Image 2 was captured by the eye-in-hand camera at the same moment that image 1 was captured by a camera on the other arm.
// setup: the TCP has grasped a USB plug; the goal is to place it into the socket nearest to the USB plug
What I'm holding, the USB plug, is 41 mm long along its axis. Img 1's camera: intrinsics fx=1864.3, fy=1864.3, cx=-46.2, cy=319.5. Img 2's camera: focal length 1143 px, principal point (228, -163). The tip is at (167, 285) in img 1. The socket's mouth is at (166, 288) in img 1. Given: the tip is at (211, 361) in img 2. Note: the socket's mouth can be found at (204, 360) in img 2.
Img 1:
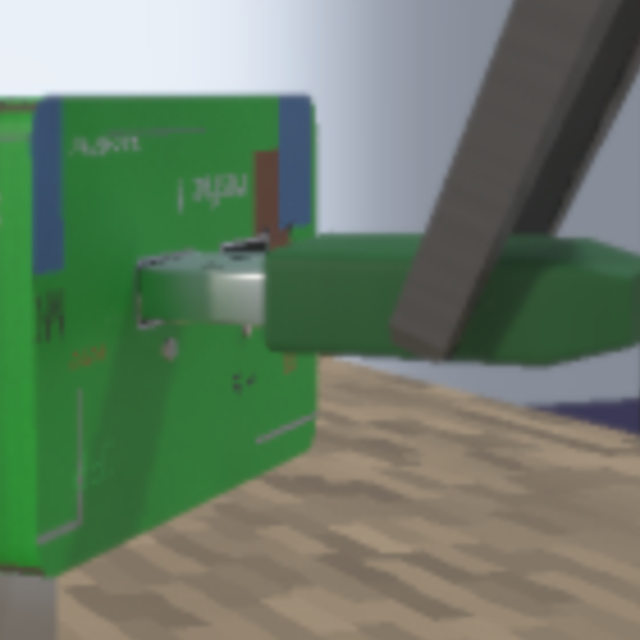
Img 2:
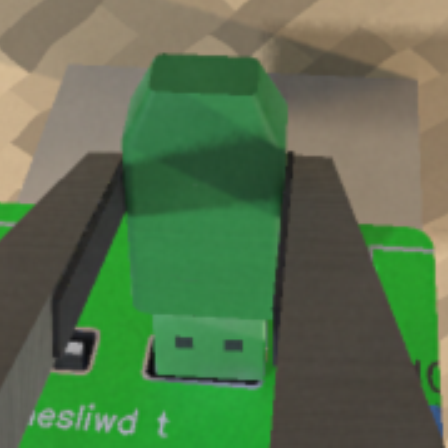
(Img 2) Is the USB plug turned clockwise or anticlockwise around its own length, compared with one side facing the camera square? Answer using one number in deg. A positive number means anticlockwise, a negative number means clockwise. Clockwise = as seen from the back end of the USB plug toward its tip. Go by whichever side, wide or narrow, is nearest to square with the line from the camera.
-6
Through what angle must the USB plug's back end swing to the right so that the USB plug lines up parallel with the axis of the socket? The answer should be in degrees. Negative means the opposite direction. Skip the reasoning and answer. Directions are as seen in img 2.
-2
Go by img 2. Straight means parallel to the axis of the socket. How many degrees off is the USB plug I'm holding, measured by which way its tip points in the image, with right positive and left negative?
-2°
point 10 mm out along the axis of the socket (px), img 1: (274, 291)
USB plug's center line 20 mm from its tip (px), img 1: (386, 293)
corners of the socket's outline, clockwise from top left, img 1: (137, 264), (194, 253), (194, 310), (137, 325)
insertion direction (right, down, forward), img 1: [-0.87, -0.04, 0.49]
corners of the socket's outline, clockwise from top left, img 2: (153, 335), (264, 344), (259, 385), (144, 376)
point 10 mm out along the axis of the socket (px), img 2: (199, 298)
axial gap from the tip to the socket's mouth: 0.4 mm
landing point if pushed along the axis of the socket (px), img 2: (211, 363)
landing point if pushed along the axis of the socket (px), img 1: (163, 285)
